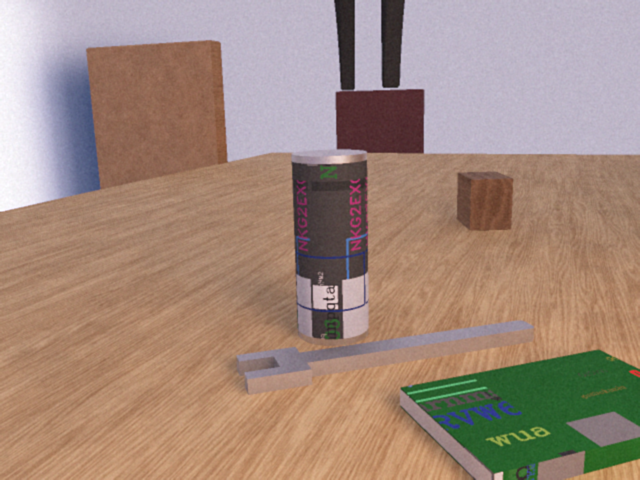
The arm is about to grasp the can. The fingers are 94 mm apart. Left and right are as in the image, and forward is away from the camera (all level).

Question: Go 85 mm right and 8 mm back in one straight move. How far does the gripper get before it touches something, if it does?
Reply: All the way
